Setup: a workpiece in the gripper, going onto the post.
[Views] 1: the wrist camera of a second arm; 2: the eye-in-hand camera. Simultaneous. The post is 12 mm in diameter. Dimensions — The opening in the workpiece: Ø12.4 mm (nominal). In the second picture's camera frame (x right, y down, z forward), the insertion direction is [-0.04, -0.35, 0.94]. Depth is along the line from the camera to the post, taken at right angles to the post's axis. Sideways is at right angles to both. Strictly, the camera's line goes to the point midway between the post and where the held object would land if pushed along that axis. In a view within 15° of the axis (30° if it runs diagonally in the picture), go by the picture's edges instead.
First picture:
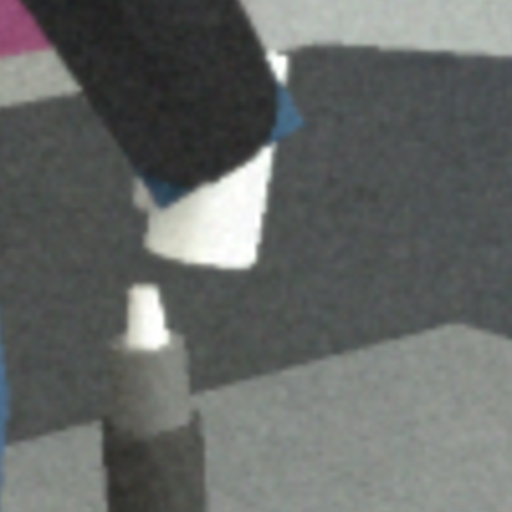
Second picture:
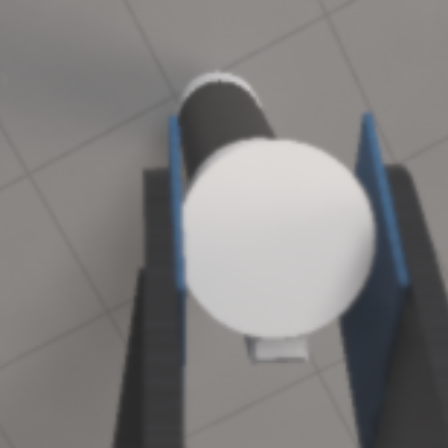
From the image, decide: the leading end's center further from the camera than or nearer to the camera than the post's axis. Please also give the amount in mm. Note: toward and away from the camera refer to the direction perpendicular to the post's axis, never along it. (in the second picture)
9 mm nearer
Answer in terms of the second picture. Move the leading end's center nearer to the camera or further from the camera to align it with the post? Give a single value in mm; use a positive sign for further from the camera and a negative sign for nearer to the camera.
9
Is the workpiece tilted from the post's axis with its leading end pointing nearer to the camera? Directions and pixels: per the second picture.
no
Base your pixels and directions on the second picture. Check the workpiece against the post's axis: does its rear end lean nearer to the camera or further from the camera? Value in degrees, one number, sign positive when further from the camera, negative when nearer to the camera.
-12
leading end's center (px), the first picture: [199, 254]
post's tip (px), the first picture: [143, 289]
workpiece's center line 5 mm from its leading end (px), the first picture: [205, 220]
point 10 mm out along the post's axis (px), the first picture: [139, 219]
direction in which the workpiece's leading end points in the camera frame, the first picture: [-0.15, 0.95, 0.28]
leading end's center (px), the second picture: [258, 217]
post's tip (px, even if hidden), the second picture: [276, 284]
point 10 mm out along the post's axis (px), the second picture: [287, 316]
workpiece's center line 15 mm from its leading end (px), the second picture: [266, 227]
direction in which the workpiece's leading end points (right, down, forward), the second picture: [0.01, -0.16, 0.99]
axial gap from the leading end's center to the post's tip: 4 mm
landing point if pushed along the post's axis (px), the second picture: [254, 207]
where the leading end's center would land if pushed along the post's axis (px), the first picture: [201, 279]
